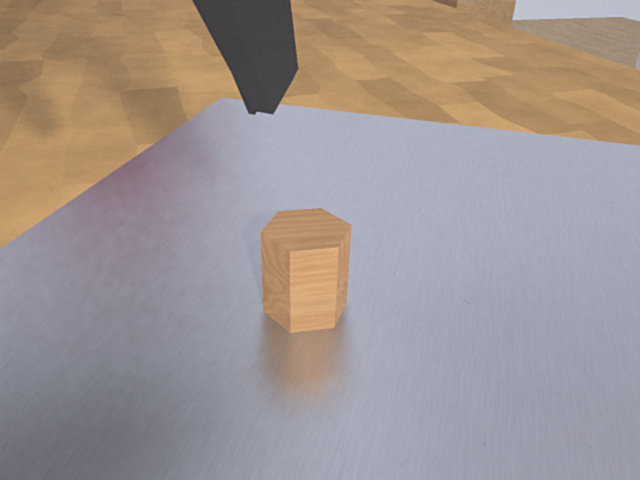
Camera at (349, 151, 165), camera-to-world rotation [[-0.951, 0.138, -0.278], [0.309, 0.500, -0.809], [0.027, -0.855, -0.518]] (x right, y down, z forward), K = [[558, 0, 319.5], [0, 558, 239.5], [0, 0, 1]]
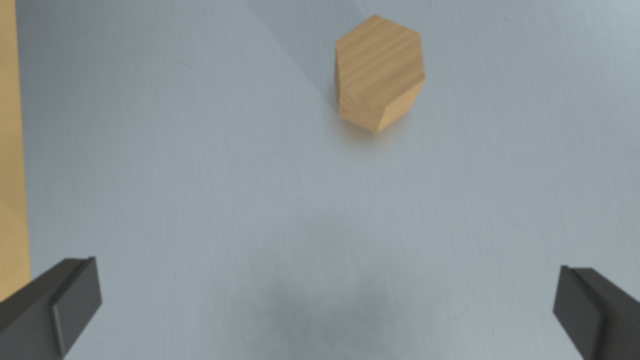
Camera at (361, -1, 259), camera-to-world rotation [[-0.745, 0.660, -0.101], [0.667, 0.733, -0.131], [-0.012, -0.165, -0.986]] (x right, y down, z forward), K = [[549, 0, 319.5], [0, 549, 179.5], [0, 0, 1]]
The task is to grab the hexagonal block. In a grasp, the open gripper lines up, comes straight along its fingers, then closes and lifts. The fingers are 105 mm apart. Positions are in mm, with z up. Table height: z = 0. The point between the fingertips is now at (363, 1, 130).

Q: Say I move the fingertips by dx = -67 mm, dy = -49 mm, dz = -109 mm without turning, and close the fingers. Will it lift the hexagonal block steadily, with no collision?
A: Yes.

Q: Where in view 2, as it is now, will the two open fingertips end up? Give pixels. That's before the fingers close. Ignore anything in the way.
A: (247, 92) and (481, 95)

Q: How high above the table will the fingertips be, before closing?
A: 22 mm

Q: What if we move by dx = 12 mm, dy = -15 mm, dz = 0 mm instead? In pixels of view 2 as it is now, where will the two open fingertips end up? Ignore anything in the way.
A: (19, 264) and (471, 272)

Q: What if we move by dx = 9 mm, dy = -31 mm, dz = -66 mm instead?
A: (102, 227) and (398, 232)

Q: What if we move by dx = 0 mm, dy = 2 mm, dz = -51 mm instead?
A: (167, 281) and (494, 287)

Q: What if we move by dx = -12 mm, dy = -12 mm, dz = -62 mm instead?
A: (179, 227) and (481, 232)

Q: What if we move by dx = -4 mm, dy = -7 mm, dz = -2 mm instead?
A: (98, 246) and (543, 254)

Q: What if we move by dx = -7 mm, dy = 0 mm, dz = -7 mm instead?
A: (132, 260) and (564, 268)

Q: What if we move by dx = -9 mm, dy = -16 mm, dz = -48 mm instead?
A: (152, 220) and (479, 226)
